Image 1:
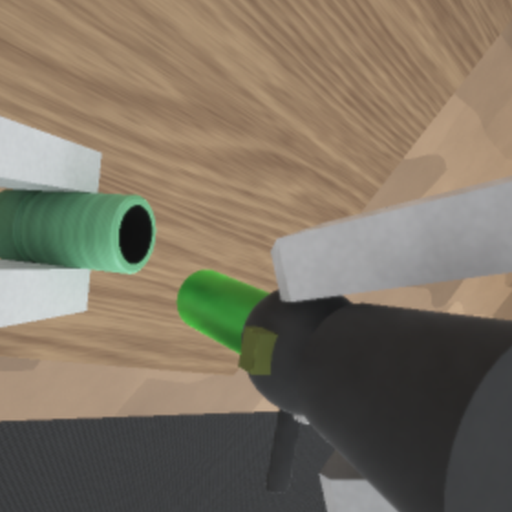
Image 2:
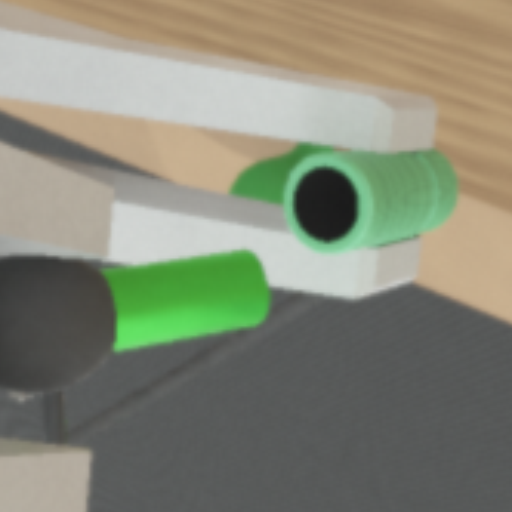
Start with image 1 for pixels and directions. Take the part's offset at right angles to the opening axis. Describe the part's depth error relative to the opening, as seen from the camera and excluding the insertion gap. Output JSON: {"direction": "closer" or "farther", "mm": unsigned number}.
{"direction": "closer", "mm": 0.6}
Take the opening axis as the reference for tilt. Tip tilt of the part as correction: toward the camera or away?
As correction, the tip should be tilted 30.2° toward the camera.
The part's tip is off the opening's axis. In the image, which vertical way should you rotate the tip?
Down
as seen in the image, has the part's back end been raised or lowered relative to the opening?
it's been lowered.
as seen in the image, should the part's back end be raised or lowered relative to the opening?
it should be raised.
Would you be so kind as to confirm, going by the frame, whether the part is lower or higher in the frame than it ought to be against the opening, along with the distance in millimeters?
Lower, 7.2 mm
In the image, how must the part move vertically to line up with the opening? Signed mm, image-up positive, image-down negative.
+7.2 mm
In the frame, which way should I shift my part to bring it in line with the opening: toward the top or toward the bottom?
top
